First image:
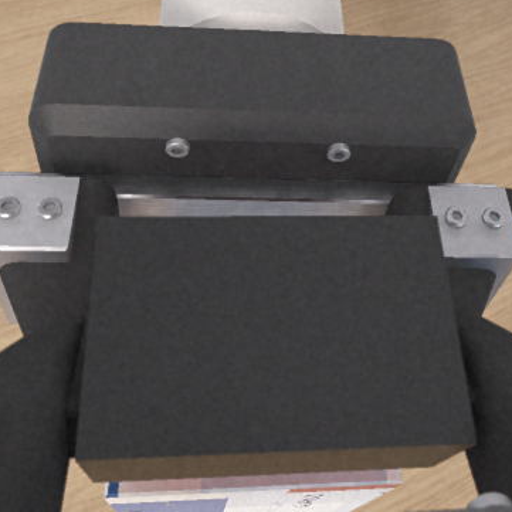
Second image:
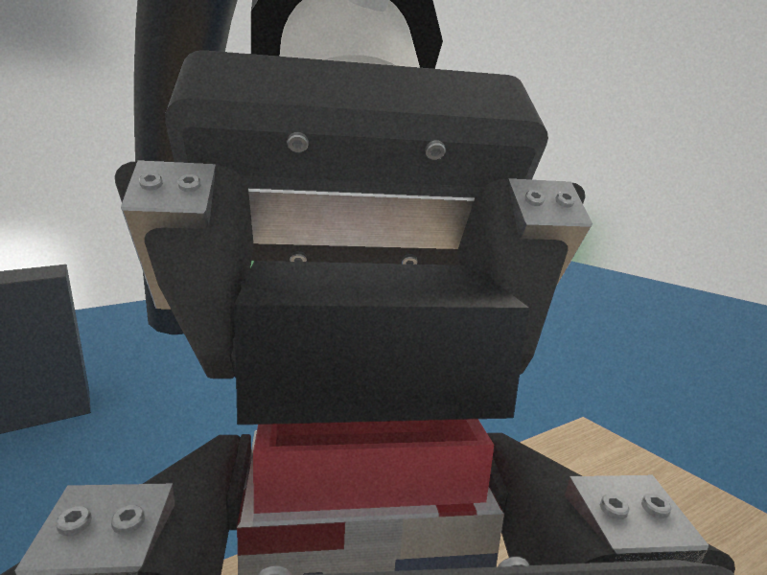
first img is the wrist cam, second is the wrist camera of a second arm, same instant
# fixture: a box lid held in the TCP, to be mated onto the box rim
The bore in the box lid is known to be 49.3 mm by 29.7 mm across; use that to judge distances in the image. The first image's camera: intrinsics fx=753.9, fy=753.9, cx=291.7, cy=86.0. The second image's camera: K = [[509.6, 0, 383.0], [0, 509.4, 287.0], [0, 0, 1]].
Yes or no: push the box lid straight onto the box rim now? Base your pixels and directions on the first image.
Yes. It's lined up and straight, so push it straight on.
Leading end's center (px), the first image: (263, 364)
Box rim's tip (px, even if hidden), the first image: (260, 372)
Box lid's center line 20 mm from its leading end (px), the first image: (274, 330)
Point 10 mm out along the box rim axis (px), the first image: (264, 357)
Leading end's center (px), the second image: (370, 382)
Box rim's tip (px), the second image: (369, 411)
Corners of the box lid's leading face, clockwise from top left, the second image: (255, 353), (464, 352), (513, 419), (237, 426)
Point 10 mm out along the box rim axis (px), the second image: (371, 371)
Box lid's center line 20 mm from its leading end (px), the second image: (375, 296)
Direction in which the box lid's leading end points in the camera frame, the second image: [-0.05, 0.96, 0.27]
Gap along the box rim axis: 7.0 mm
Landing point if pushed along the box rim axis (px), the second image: (369, 410)
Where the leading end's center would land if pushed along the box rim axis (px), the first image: (260, 374)
